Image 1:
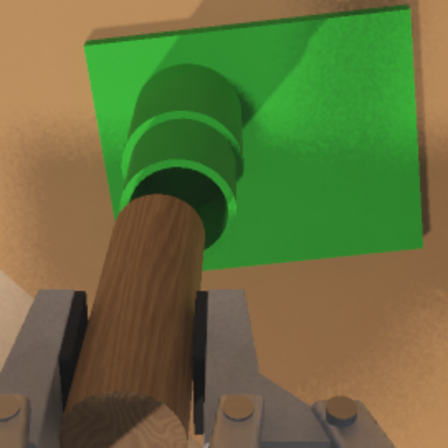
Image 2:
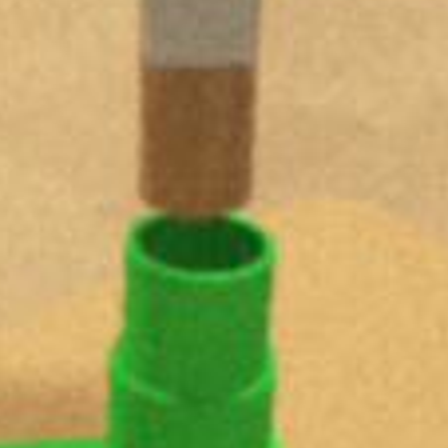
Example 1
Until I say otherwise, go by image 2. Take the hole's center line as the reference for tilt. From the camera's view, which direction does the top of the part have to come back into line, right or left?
Right
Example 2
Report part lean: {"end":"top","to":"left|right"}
{"end":"top","to":"left"}
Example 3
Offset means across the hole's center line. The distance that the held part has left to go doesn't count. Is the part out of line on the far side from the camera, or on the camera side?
On the far side from the camera, 3.6 mm.
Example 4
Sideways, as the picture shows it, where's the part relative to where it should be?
Too far left
